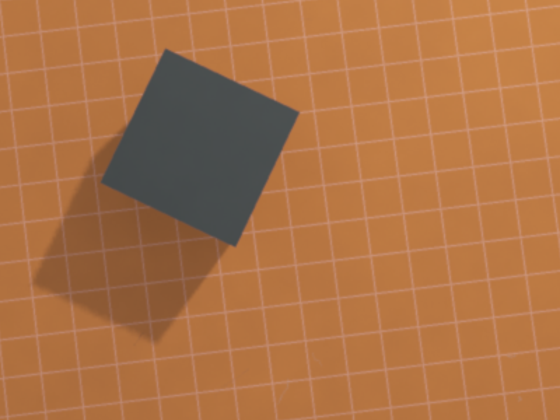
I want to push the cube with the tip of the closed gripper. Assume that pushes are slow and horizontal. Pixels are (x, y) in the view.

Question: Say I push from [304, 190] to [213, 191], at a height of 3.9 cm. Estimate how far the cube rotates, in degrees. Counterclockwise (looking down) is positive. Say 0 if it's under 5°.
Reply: -16

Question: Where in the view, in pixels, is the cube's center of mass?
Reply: [202, 152]

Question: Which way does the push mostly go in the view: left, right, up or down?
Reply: left
